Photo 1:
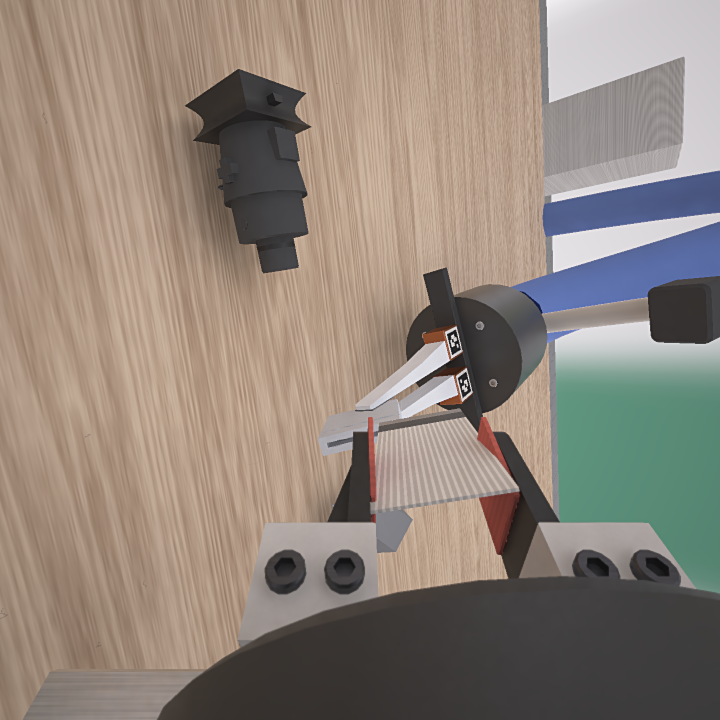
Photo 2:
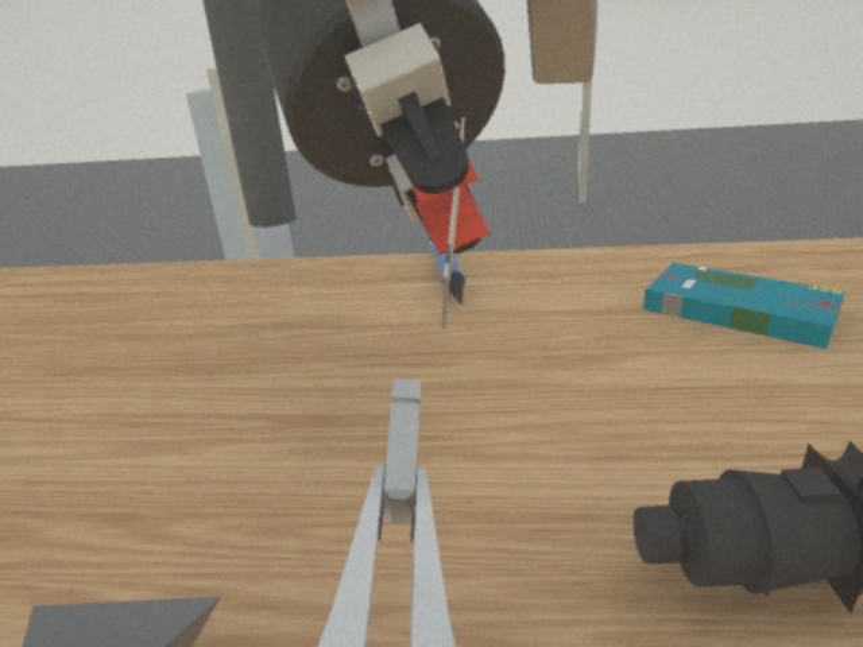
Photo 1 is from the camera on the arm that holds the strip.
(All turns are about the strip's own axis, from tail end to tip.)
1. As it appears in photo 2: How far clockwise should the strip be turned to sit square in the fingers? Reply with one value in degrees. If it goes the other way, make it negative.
-11.6
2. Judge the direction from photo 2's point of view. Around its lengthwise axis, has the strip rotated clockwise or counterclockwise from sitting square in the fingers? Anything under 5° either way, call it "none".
Clockwise
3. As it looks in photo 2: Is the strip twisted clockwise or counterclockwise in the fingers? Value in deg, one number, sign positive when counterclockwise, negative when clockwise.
-11.6
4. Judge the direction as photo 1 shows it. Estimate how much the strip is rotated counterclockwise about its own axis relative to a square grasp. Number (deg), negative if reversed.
11.6
